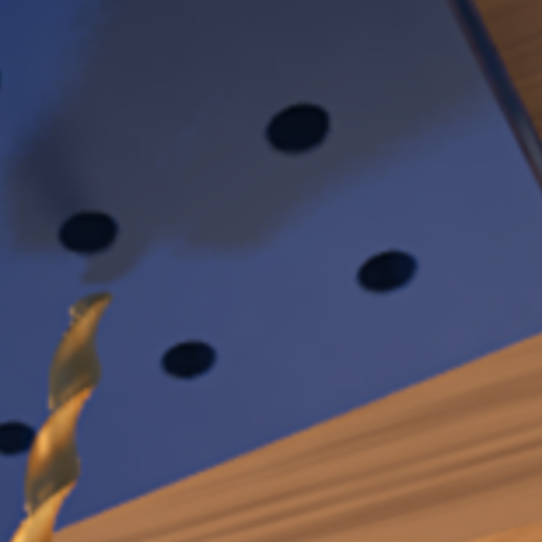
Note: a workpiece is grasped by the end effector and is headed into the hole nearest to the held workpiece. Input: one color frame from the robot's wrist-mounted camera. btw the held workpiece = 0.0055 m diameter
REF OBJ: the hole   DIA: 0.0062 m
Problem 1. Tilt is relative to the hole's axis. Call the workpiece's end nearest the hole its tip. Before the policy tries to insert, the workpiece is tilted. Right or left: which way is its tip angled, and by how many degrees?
Right, 13 degrees
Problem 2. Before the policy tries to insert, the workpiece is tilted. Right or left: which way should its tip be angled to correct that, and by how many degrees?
Left, 13 degrees
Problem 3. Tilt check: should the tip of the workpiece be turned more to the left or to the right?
left
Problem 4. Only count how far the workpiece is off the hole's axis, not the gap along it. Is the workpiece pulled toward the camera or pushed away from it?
pushed
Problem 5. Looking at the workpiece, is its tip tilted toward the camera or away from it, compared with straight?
away
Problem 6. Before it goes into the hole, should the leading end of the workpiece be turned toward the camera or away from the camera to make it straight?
toward
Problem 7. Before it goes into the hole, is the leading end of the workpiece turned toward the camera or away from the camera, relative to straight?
away
